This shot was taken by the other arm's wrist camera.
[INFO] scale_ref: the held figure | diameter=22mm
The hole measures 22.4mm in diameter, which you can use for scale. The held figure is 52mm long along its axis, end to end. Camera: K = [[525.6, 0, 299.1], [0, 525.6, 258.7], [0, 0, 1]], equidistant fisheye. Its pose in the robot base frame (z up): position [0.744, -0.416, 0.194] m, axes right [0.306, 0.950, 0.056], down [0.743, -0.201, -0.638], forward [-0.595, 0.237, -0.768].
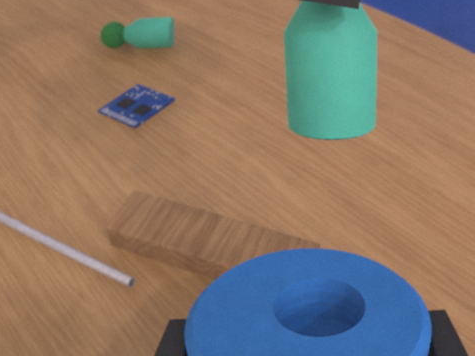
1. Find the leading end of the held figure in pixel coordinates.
(331, 124)

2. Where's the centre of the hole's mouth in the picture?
(319, 305)

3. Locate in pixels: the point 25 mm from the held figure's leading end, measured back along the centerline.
(330, 26)

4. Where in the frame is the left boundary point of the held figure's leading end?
(290, 125)

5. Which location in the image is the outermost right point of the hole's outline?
(365, 305)

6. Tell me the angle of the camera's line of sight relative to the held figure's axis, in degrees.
70.3°

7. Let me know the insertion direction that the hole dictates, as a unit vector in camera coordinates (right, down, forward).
[0.03, 0.83, 0.56]

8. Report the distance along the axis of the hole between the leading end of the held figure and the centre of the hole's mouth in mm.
35.6 mm

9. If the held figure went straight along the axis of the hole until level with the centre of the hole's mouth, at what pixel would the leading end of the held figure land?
(332, 244)

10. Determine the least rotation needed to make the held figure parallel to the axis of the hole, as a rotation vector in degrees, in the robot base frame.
[0, 0, 0]

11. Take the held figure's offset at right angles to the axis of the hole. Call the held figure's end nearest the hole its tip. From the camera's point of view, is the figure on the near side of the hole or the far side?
The far side.

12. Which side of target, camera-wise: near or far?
Far.

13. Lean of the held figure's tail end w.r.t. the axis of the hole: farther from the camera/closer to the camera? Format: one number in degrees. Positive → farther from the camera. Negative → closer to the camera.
0.0

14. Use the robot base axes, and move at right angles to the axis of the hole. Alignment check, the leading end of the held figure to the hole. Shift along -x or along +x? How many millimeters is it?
+x, 23.4 mm

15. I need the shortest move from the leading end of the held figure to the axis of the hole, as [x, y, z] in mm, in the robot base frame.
[23.4, -12.8, 7.1]

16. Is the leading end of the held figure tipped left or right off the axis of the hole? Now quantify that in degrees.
0.0°

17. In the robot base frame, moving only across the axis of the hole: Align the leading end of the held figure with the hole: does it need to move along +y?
No

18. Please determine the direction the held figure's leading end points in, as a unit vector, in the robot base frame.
[0.29, 0.00, -0.96]
